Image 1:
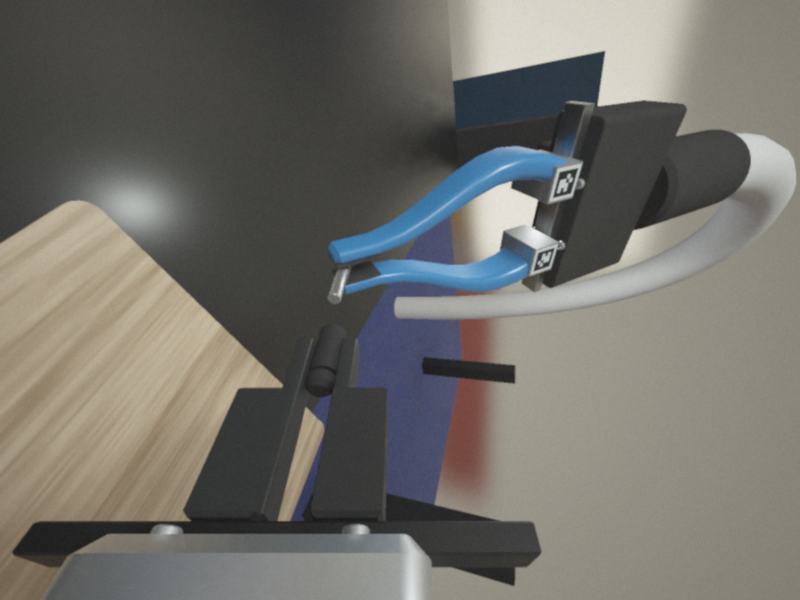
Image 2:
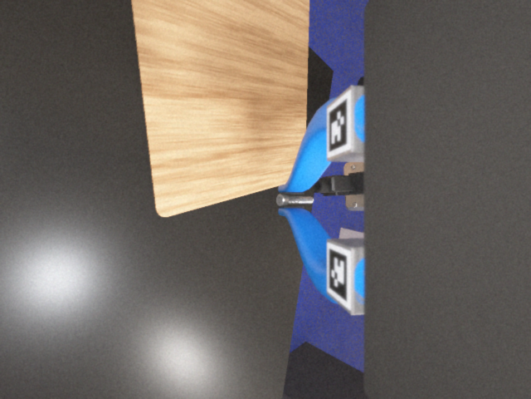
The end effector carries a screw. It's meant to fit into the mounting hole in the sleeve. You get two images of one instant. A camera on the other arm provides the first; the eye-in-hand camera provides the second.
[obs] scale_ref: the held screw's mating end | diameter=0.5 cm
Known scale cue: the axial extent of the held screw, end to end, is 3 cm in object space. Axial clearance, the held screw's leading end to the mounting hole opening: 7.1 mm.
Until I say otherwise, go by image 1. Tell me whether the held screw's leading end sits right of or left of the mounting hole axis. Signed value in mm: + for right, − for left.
-3
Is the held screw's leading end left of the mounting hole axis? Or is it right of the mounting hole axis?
left
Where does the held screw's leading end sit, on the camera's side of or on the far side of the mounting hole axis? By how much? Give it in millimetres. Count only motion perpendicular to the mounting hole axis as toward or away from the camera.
camera's side, 10 mm
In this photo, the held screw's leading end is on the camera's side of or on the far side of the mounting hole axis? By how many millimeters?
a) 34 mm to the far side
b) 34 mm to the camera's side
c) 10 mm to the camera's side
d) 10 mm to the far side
c
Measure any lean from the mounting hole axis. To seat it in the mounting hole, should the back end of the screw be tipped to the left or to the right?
left
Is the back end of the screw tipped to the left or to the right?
right
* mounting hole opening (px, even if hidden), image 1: [333, 333]
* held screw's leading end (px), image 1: [334, 299]
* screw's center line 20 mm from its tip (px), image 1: [343, 269]
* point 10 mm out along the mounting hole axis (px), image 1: [338, 314]
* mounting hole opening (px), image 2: [317, 185]
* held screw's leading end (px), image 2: [311, 200]
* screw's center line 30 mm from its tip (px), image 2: [279, 200]
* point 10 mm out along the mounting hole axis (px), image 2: [307, 185]
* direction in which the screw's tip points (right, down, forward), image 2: [0.79, 0.00, 0.61]
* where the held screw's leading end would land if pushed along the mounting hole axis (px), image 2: [318, 199]
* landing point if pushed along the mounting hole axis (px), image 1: [330, 312]
